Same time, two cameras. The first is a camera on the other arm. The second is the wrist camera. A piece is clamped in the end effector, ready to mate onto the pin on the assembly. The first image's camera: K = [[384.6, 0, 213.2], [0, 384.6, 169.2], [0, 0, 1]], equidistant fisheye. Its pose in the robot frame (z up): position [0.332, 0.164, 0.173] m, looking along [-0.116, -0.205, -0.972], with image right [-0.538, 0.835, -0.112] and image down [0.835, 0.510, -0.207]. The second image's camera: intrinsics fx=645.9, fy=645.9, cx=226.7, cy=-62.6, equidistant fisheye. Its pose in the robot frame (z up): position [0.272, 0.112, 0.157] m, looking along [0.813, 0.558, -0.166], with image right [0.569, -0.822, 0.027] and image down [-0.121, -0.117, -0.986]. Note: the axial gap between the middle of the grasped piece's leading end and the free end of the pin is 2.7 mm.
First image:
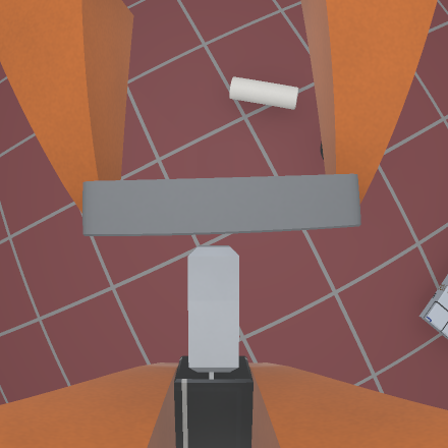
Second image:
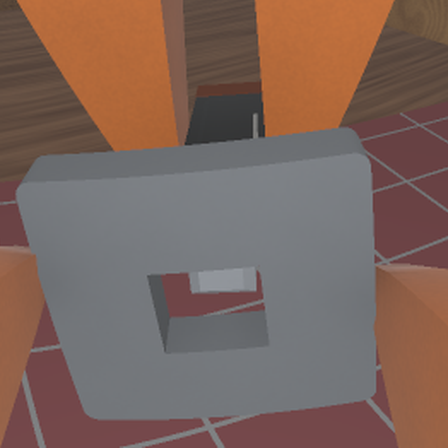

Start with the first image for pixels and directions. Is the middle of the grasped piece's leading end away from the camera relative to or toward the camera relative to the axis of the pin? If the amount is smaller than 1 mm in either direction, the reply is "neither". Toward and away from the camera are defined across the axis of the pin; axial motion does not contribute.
Toward
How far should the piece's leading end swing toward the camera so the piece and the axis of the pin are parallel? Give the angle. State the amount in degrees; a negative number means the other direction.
-1
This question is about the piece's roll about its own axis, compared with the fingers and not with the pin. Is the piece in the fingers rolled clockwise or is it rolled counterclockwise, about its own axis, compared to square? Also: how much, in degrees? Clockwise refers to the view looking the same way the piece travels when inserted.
Counterclockwise, 10°
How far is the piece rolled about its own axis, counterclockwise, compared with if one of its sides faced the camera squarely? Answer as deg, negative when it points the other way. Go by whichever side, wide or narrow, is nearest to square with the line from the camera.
3
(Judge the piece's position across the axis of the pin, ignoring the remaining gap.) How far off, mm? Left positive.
-1 mm
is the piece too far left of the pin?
no
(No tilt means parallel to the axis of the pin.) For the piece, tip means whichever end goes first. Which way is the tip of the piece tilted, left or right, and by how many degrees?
Right, 2 degrees
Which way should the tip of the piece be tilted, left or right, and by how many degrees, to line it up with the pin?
Left, 2 degrees
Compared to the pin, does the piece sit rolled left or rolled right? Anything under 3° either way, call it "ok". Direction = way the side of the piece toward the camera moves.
ok
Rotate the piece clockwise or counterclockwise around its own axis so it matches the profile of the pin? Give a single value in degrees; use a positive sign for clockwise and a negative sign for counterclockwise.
2
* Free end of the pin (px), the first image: (213, 246)
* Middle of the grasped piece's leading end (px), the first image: (218, 233)
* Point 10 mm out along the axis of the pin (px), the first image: (213, 198)
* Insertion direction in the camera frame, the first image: [0.00, 0.99, -0.15]
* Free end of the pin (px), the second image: (220, 273)
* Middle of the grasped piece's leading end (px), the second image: (211, 277)
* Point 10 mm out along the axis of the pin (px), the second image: (216, 314)
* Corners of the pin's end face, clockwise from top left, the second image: (196, 256), (241, 254), (244, 289), (200, 291)
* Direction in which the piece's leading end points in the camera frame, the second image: [0.00, -0.11, 0.99]
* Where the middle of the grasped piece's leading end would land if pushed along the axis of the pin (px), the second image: (212, 267)
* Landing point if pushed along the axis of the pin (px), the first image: (218, 246)
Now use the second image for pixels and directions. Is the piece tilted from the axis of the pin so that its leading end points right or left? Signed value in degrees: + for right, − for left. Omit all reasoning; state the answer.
-2
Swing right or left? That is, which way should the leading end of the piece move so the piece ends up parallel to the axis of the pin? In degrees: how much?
Right, 2°
